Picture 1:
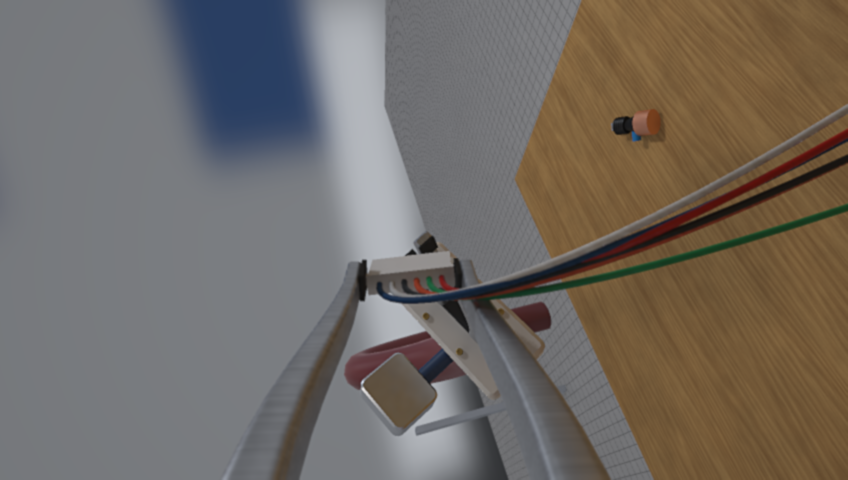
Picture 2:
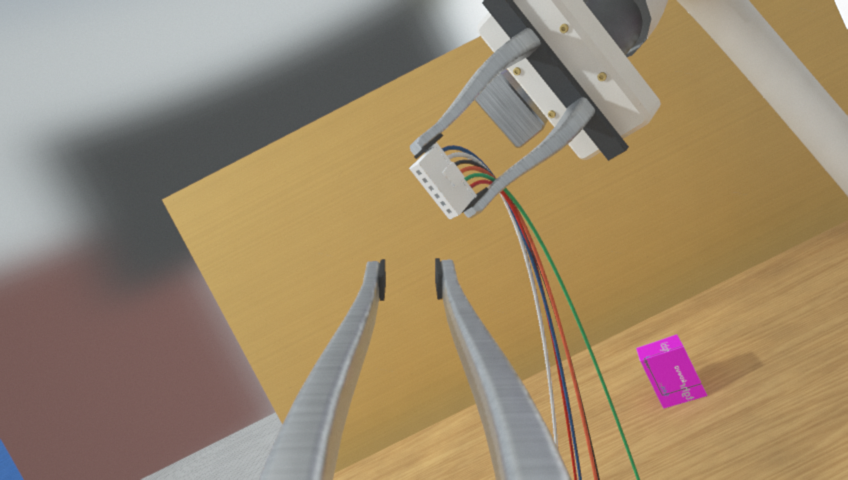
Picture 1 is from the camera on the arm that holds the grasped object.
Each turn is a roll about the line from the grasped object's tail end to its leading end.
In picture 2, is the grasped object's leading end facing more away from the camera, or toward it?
Toward
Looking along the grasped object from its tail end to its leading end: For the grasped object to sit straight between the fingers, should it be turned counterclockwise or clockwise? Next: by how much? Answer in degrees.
Clockwise, 6.7 deg
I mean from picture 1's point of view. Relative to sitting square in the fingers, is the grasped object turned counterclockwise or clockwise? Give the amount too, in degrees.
Counterclockwise, 6.7 deg
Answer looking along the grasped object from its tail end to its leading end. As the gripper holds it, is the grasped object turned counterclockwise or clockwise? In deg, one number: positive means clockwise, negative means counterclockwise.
-6.7
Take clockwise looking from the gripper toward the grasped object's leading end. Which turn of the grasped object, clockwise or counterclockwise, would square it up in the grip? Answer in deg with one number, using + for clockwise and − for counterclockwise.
+6.7
